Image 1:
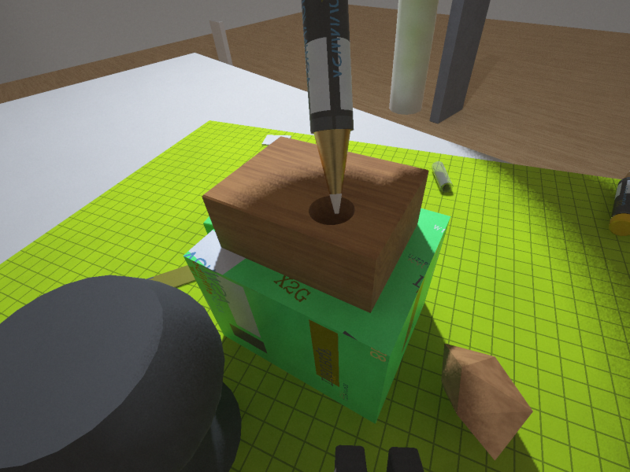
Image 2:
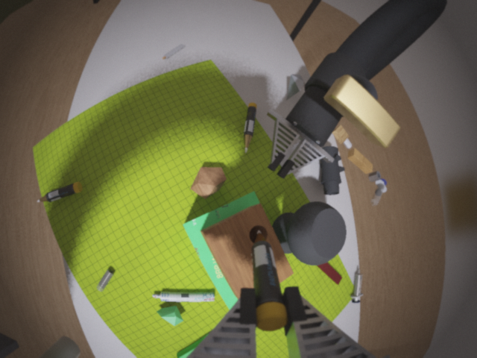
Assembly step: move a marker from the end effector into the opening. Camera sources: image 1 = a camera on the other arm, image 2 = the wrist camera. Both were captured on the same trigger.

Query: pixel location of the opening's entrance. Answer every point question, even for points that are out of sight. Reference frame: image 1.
[331, 209]

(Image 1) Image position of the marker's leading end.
[336, 213]

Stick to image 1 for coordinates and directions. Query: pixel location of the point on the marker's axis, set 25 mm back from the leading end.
[332, 146]

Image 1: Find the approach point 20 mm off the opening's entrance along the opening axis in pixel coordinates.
[330, 165]

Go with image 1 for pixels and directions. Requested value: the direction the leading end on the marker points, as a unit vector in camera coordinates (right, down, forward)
[0.07, 0.98, 0.20]

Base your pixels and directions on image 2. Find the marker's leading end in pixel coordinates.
[258, 231]

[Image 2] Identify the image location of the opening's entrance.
[258, 234]

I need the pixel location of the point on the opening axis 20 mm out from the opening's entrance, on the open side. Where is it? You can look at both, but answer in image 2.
[267, 235]

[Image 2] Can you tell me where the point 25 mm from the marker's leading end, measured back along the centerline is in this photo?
[261, 245]

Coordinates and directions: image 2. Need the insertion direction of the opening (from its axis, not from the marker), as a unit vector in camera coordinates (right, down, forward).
[-0.28, 0.24, 0.93]

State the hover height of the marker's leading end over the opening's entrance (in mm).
1

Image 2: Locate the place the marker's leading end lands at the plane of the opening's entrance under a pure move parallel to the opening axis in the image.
[258, 231]

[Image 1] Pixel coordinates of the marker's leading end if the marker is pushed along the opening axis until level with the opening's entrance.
[336, 214]

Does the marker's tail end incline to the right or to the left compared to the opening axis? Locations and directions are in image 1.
Left

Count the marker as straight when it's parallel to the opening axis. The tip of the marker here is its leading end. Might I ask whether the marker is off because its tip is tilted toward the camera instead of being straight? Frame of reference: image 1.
Yes

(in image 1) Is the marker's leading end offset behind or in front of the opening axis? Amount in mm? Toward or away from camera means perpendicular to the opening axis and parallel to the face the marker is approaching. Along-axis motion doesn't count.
3 mm in front

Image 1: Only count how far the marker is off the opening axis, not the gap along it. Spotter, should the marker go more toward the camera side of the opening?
No

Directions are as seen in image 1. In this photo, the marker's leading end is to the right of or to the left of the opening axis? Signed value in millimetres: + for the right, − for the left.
2

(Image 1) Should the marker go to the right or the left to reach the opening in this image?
The left

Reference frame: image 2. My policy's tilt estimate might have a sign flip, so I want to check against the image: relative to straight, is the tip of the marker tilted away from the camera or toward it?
The tip is tilted away from the camera.

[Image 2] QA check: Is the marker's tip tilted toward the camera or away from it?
The tip is tilted 15° away from the camera.
